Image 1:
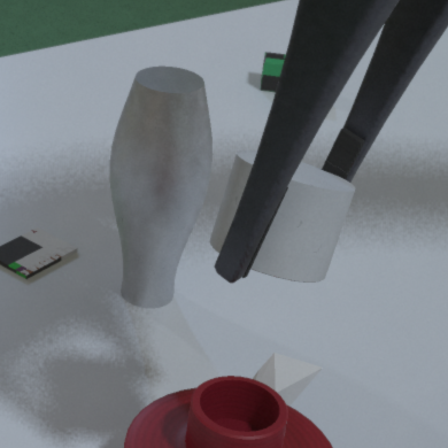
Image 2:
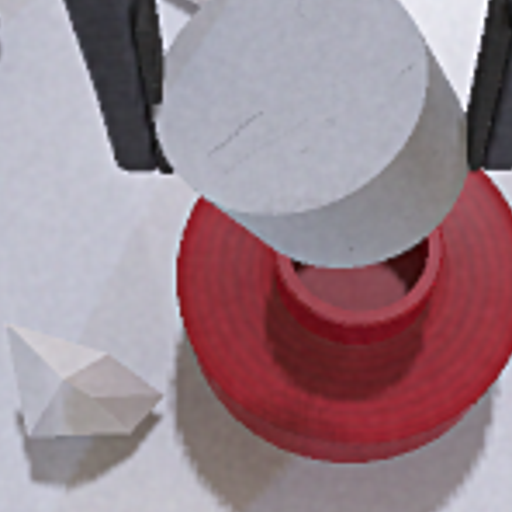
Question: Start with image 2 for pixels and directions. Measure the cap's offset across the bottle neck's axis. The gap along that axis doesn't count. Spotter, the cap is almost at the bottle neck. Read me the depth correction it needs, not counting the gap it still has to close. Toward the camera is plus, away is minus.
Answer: -1.5 mm
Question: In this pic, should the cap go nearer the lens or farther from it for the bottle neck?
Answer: Farther
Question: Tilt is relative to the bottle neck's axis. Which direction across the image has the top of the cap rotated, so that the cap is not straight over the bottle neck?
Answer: Left
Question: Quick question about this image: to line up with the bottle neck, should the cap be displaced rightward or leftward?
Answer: It should be displaced rightward.
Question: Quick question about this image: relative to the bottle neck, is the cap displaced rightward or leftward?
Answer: It's displaced leftward.
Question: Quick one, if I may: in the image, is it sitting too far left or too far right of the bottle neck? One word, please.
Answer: left
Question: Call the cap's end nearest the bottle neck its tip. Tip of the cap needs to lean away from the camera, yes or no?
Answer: No
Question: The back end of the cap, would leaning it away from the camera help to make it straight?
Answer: Yes
